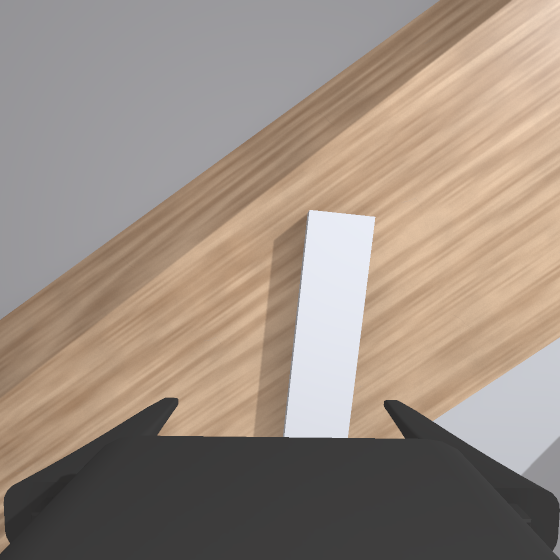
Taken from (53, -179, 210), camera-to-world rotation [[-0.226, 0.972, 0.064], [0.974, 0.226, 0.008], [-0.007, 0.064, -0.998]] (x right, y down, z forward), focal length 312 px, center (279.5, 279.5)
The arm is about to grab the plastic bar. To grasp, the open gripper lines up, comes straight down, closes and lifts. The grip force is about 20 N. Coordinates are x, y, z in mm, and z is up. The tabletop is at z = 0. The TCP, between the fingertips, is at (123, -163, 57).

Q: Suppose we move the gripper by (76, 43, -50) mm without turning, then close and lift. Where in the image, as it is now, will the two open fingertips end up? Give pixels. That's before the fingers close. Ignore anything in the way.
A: (241, 486) and (392, 488)

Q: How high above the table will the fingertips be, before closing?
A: 6 mm

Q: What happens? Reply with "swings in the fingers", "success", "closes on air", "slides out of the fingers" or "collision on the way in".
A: success

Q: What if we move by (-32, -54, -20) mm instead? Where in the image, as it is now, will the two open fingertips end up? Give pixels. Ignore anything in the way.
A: (108, 310) and (292, 312)

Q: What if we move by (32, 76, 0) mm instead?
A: (309, 493) and (511, 496)

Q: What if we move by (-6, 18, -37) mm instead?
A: (228, 371) and (394, 372)

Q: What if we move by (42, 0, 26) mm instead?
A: (138, 521) and (379, 524)

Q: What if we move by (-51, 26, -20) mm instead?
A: (253, 309) and (439, 311)

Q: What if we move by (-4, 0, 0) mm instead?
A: (180, 394) and (386, 396)

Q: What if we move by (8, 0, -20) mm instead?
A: (187, 398) and (369, 400)
